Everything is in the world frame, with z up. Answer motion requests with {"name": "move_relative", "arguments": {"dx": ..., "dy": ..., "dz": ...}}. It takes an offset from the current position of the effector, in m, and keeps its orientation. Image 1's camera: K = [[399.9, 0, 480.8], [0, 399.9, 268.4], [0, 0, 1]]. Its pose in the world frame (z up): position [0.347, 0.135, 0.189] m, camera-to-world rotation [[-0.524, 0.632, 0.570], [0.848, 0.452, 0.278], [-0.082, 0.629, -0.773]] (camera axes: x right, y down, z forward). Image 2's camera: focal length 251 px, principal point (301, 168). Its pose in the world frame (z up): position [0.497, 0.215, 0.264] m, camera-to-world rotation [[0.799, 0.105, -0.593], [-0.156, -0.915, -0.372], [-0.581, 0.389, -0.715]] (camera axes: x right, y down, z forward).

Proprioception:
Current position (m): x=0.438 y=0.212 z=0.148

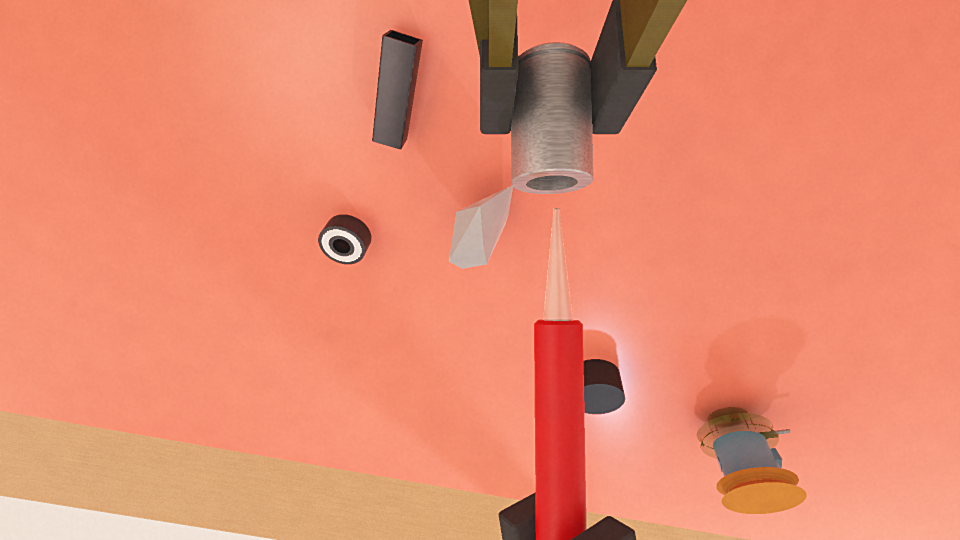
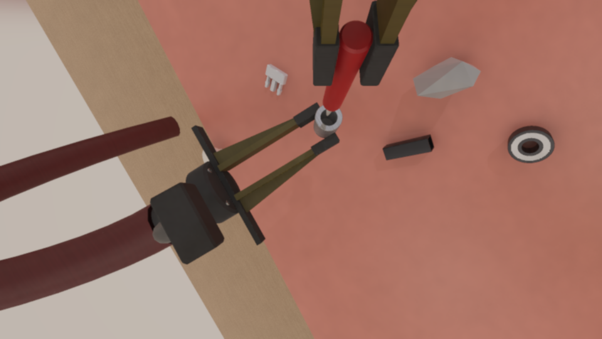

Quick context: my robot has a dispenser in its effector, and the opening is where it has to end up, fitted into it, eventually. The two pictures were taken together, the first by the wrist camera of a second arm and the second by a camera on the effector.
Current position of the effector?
x=0.438 y=0.212 z=0.148
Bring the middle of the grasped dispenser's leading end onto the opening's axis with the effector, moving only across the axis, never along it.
{"name": "move_relative", "arguments": {"dx": 0.002, "dy": 0.000, "dz": -0.001}}
